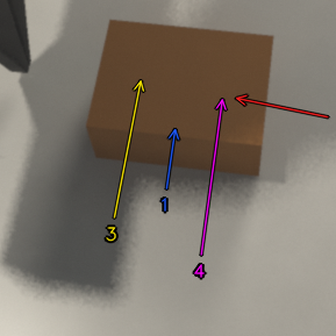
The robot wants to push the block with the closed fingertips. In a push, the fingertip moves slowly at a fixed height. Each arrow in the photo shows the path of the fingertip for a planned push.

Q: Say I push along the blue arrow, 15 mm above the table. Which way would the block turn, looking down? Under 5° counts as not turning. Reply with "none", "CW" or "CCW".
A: none
